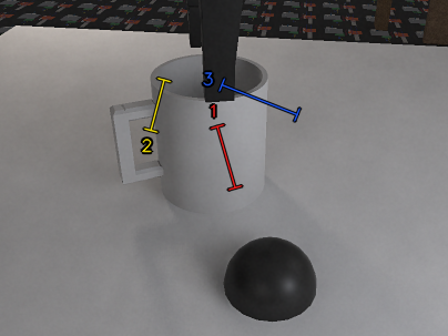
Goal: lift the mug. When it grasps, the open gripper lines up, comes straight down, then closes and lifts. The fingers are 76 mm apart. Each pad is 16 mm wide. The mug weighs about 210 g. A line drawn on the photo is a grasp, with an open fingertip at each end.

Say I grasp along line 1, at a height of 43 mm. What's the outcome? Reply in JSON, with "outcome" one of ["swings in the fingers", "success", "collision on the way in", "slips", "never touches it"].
{"outcome": "success"}
